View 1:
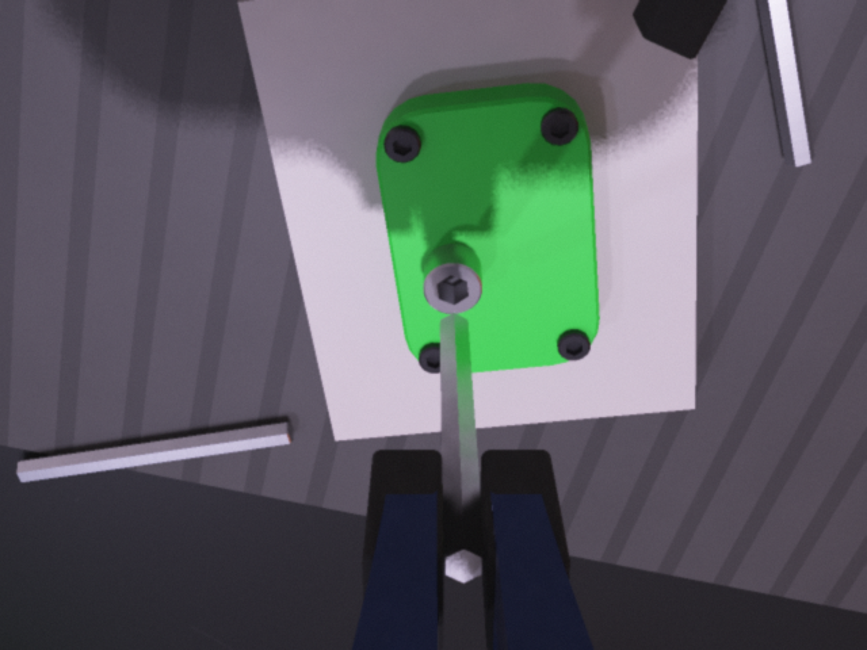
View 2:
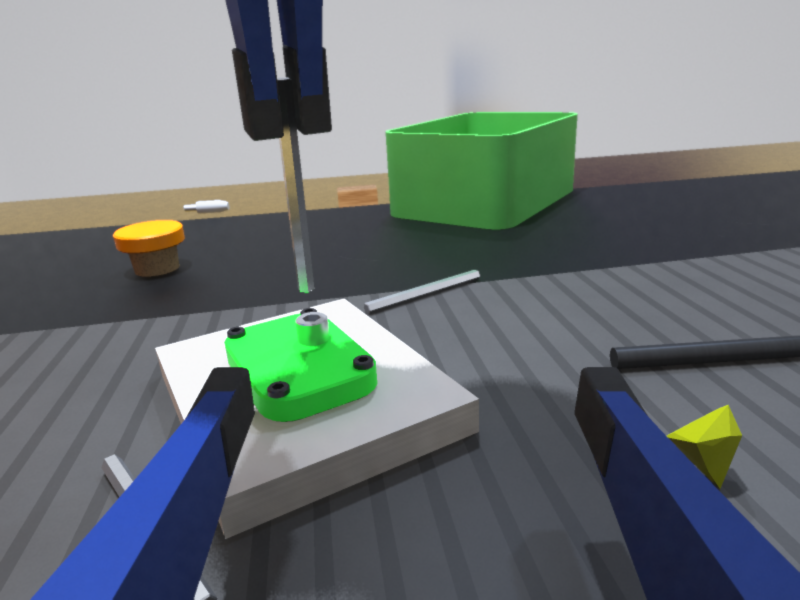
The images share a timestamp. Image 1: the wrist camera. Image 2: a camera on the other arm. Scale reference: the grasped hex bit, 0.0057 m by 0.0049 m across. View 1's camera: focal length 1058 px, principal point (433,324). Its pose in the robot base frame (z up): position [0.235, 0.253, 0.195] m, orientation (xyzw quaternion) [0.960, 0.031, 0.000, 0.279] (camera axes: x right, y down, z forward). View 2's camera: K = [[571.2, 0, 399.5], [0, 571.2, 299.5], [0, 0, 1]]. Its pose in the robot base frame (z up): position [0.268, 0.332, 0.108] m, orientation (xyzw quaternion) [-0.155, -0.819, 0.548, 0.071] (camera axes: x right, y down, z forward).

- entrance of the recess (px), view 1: (452,290)
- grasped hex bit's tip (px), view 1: (453,326)
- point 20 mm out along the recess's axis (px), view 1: (452,350)
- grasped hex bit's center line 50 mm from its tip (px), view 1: (460,487)
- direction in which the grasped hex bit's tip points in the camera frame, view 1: [0.00, -0.43, 0.90]
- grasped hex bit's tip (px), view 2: (306,289)
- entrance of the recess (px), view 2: (311,318)
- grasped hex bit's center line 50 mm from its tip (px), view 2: (288,138)
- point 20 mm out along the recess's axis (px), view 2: (304,262)
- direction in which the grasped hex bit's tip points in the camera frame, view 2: [0.02, 0.87, 0.50]
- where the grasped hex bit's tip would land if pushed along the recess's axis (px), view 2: (309,316)
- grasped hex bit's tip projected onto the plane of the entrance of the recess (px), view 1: (454,296)

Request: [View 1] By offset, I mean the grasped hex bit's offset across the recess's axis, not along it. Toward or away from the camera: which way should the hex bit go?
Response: Toward the camera

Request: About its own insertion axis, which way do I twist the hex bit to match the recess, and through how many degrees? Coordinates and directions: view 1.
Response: Counterclockwise, through 7 degrees.

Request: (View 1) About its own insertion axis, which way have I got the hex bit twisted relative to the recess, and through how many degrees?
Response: Clockwise, through 7 degrees.

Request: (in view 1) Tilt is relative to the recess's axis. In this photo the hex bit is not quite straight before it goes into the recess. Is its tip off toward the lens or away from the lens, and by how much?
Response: Away from the lens, 7°

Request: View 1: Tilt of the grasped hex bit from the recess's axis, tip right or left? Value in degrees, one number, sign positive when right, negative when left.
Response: -1
